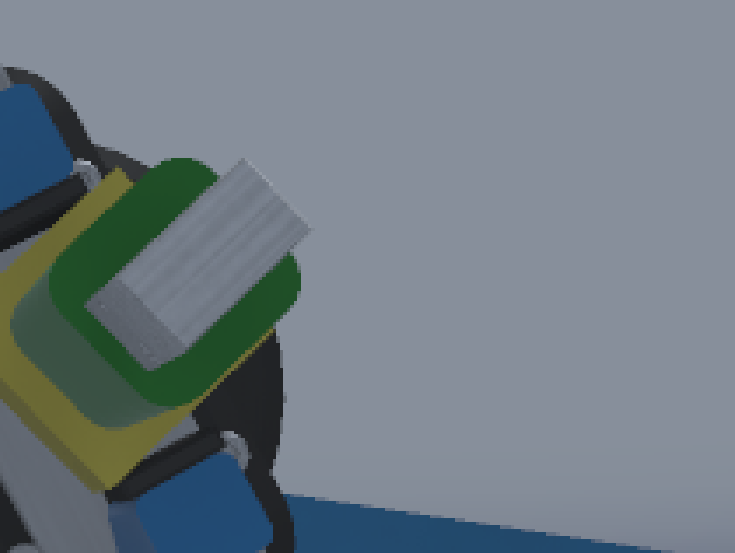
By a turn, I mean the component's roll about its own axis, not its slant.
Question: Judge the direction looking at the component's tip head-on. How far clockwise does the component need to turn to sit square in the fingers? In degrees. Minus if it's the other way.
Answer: 15

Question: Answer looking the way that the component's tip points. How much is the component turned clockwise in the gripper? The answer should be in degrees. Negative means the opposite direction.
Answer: 15

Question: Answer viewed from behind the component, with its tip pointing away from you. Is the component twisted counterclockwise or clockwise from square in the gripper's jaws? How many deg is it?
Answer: 15 degrees clockwise

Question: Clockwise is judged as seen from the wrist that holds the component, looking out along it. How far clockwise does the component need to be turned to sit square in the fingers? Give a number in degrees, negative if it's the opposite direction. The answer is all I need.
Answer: -15
